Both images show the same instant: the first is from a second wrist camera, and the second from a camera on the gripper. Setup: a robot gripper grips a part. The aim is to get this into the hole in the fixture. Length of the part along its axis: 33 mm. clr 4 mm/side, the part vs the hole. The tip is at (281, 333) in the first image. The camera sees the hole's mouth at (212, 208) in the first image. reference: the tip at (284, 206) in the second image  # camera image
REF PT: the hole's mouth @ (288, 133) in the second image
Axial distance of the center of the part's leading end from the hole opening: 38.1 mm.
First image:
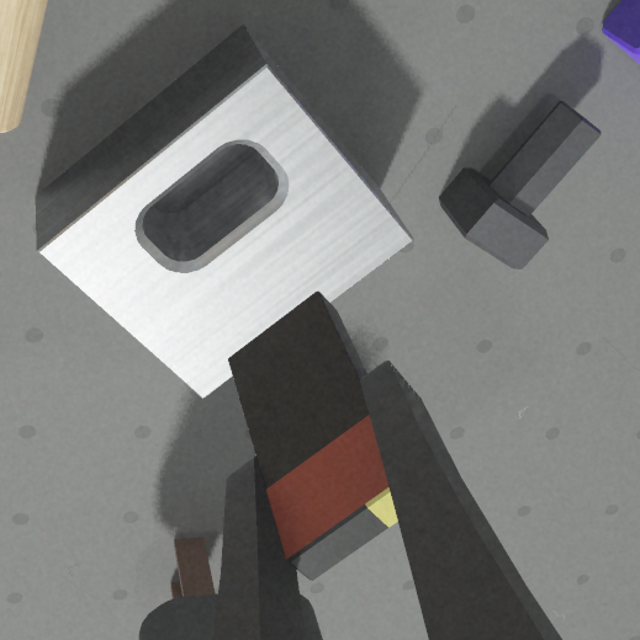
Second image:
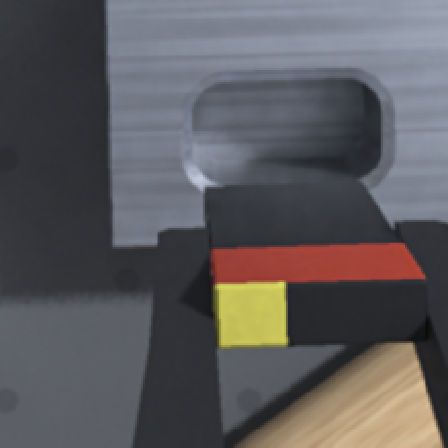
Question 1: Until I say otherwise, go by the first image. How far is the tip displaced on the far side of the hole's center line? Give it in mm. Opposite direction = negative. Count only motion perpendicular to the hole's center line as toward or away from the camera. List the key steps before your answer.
Tip at (281, 333), hole at (212, 208)
Gap along the axis ≈ 38.1 mm
Pushed straight in, it lands at (228, 194)
Its miss has a component of 7.8 px nearer to the camera
Scale that way ≈ 5.67 px/mm
Offset = 7.8 / 5.67 = 1.4 mm
Answer: -1.4
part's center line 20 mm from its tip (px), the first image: (322, 440)
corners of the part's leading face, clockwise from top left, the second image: (203, 185), (363, 180), (364, 228), (205, 233)
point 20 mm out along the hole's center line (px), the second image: (303, 166)
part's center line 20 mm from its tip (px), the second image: (304, 263)
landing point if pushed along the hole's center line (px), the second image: (258, 136)
